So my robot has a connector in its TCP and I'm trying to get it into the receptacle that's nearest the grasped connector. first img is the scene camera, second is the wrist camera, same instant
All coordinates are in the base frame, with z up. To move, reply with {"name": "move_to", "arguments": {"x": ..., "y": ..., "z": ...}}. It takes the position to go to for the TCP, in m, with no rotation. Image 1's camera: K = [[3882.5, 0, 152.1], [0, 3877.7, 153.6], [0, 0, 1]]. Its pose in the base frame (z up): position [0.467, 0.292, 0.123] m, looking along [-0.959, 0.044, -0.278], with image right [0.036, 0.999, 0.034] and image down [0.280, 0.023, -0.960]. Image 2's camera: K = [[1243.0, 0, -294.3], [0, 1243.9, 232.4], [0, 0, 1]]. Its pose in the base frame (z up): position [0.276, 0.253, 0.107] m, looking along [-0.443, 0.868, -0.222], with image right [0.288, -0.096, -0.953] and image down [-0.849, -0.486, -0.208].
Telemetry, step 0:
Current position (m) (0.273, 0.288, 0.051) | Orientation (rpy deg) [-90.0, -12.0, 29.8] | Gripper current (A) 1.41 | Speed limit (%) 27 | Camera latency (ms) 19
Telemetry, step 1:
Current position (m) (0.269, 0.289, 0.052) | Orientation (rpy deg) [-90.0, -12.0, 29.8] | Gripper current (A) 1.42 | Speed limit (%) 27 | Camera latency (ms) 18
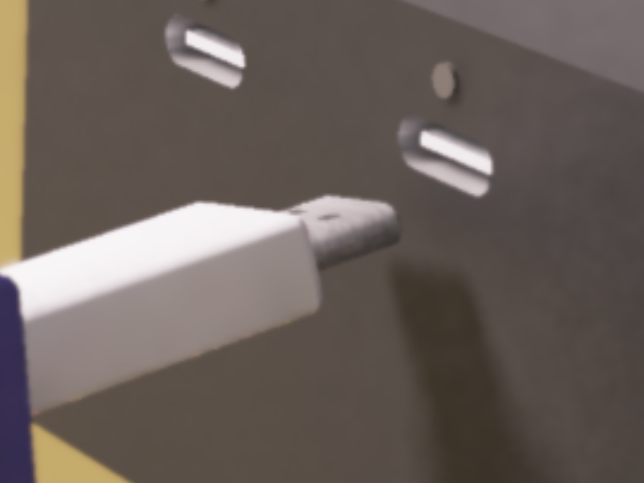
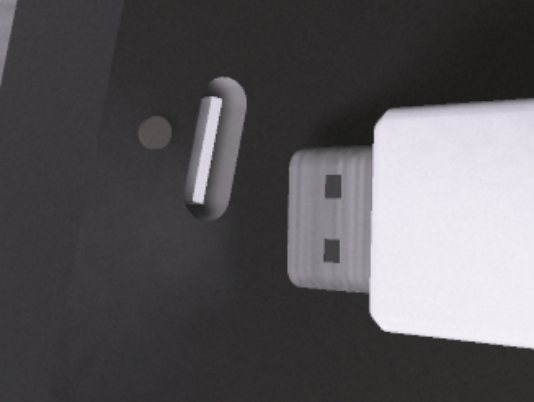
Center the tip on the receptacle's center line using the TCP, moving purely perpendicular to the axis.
{"name": "move_to", "arguments": {"x": 0.272, "y": 0.291, "z": 0.056}}
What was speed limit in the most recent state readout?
27%
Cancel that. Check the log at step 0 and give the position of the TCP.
(0.273, 0.288, 0.051)
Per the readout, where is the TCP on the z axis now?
0.052
